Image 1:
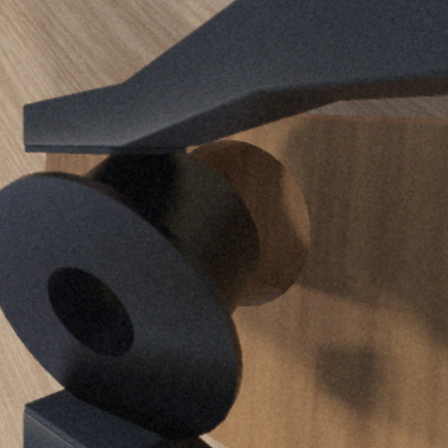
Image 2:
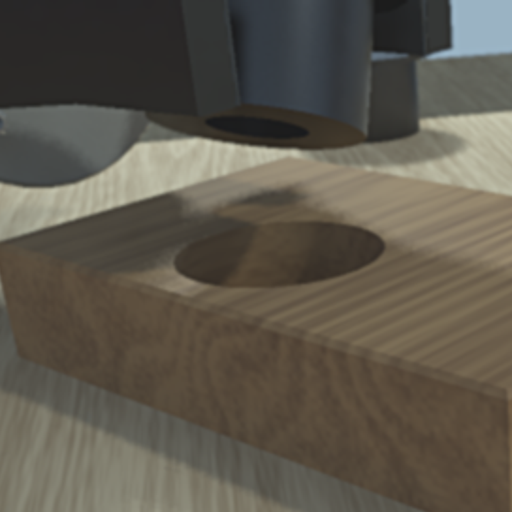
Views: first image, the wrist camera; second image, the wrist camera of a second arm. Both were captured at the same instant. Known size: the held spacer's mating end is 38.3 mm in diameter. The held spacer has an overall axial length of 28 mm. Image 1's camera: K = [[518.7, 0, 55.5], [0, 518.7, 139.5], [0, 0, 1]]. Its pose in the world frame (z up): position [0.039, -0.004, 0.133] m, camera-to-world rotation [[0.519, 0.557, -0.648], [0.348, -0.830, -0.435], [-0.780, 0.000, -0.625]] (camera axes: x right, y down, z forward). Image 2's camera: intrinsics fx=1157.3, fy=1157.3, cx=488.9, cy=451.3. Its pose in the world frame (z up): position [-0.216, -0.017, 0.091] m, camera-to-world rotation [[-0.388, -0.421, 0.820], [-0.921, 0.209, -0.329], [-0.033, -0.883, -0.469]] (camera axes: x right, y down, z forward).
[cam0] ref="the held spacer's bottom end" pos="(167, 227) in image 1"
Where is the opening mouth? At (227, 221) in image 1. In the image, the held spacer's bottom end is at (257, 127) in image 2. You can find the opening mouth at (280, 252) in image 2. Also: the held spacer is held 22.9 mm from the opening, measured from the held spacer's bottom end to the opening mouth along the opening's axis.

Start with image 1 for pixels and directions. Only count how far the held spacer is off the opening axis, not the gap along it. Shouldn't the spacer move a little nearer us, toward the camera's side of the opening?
No
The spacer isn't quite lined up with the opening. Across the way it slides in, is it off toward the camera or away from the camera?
toward
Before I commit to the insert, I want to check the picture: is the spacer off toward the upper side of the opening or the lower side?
It's off toward the upper side in the picture.
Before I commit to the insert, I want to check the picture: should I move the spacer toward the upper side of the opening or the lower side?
Move it toward the lower side in the picture.
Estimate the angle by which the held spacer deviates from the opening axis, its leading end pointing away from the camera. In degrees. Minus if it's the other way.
2
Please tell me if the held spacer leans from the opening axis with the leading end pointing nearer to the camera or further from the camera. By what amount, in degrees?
2° further
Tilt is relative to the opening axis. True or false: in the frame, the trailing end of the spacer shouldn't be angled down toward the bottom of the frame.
True
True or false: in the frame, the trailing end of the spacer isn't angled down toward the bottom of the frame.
False
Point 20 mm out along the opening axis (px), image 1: (173, 231)
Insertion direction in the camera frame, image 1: [0.78, 0.00, 0.63]
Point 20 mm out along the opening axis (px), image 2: (267, 143)
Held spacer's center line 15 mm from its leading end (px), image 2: (262, 41)
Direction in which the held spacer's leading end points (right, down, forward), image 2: [-0.07, 1.00, 0.07]
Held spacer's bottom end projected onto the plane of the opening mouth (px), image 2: (273, 253)
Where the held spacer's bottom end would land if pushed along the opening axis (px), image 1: (230, 217)
